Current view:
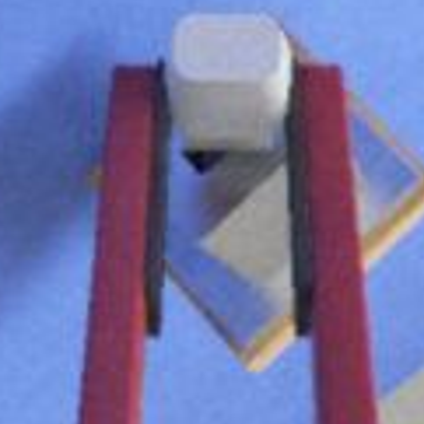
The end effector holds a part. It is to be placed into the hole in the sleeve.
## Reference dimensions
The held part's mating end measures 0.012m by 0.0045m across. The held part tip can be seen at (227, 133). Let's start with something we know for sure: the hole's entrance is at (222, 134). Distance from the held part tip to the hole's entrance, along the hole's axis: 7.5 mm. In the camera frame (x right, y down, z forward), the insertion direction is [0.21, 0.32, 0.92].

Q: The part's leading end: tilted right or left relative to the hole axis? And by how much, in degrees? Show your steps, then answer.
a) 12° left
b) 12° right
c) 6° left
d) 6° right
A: Leading end at (227, 133)
30 mm back along its center line: (227, 50)
If it were straight, that would be at (172, 66)
The difference has a component of 54.2 px right
At about 8.63 px/mm, that's 54.2 / 8.63 = 6.3 mm
Its rear end leans asin(6.3 / 30) = 12° that way, so its leading end points left
Answer: a
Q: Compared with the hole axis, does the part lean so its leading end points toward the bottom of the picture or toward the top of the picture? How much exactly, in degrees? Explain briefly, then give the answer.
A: Leading end at (227, 133)
30 mm back along its center line: (227, 50)
If it were straight, that would be at (172, 66)
The difference has a component of 14.1 px toward the top of the picture
At about 8.41 px/mm, that's 14.1 / 8.41 = 1.7 mm
Its rear end leans asin(1.7 / 30) = 3° that way, so its leading end points toward the bottom of the picture
Answer: 3° down
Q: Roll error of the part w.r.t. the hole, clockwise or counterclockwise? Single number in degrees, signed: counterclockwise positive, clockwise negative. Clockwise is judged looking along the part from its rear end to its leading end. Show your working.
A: Across its leading end, its midline runs from (183, 133) to (272, 133)
Matched to the hole, that would run from (193, 161) to (261, 105)
So it's rolled about 41° clockwise
Answer: -41
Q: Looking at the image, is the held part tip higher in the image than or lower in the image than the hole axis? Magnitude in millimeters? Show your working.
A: Leading end at (227, 133), hole at (222, 134)
Gap along the axis ≈ 7.5 mm
Pushed straight in, it lands at (238, 147)
Its miss has a component of 13.2 px toward the bottom of the picture
Scale that way ≈ 6.94 px/mm
Offset = 13.2 / 6.94 = 1.9 mm
Answer: 1.9 mm lower
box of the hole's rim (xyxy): [178, 92, 265, 177]
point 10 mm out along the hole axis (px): (206, 115)
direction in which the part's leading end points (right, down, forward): [0.00, 0.38, 0.92]
